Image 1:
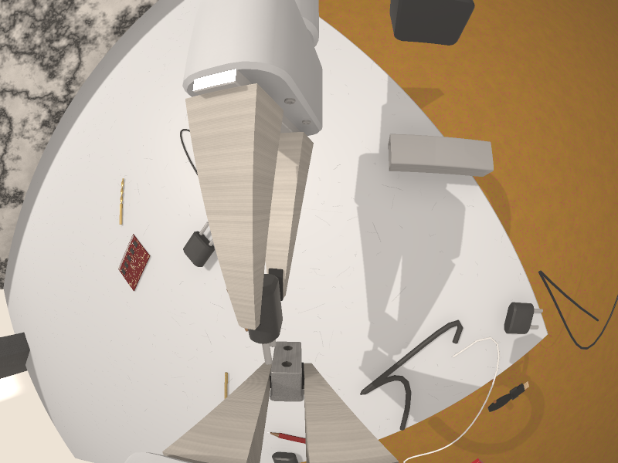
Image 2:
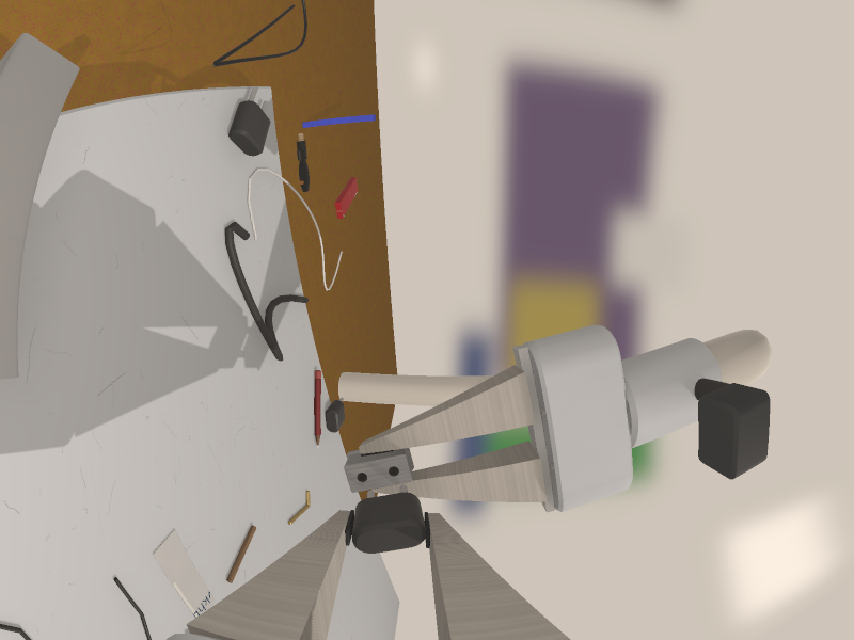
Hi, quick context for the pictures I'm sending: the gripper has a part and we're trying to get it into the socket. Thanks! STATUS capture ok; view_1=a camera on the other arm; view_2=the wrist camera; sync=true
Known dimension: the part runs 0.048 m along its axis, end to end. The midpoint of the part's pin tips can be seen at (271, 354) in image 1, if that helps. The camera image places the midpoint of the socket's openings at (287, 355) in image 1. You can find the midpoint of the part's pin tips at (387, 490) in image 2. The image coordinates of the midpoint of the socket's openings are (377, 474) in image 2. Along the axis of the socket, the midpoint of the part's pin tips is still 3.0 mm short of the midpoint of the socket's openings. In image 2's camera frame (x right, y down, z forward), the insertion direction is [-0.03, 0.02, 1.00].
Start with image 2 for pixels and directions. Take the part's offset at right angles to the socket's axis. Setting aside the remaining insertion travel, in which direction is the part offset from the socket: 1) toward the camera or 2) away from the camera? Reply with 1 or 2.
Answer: 2
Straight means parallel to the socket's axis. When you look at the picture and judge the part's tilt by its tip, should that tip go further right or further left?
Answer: The tip should go further right.
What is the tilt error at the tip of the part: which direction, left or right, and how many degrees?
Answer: Left, 4°
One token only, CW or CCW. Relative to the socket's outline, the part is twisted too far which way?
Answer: CW
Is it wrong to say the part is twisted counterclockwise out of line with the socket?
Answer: Yes
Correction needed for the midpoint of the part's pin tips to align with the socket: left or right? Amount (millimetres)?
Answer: Left, 6.7 mm
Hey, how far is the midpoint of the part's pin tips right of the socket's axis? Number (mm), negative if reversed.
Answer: 6.7
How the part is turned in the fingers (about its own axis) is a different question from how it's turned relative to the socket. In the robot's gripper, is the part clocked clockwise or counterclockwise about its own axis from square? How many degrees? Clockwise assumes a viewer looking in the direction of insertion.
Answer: Counterclockwise, 12 degrees
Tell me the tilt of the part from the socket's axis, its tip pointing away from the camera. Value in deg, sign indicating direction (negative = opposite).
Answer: -3
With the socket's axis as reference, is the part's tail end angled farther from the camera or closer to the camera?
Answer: Farther
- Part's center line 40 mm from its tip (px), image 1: (262, 296)
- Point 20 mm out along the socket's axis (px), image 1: (287, 328)
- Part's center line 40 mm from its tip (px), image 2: (388, 529)
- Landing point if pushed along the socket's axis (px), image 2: (387, 488)
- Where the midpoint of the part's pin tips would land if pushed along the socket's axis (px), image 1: (271, 357)
